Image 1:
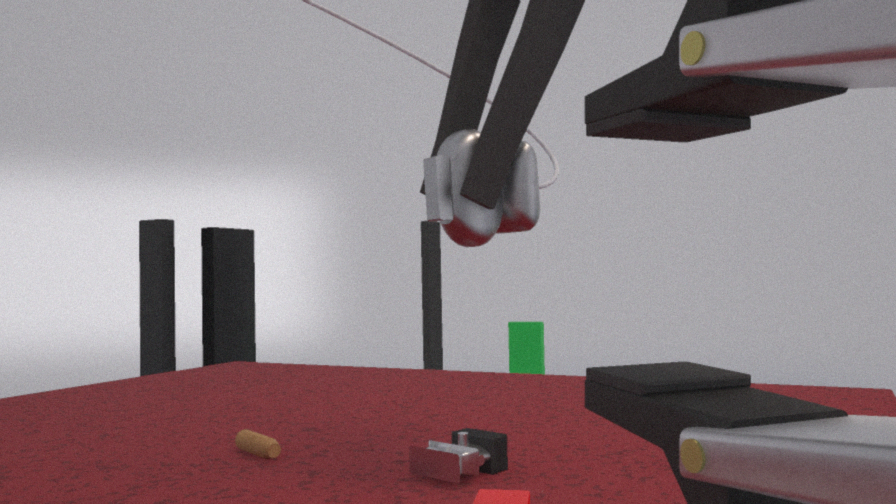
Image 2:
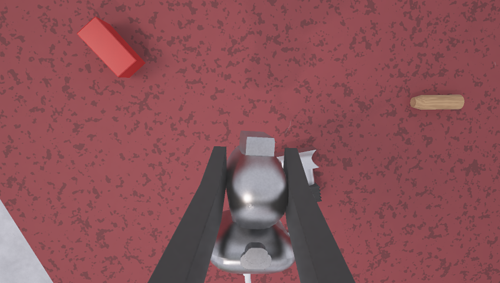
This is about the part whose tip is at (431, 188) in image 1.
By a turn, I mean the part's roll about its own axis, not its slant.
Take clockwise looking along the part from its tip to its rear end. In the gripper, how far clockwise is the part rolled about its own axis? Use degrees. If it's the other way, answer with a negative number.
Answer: -8
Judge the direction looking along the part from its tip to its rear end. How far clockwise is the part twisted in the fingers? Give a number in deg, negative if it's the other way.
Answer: -8
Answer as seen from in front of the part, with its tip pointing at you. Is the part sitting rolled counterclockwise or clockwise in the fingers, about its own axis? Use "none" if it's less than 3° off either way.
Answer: counterclockwise
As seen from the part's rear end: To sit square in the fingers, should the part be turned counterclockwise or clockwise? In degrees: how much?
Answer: counterclockwise, 8°
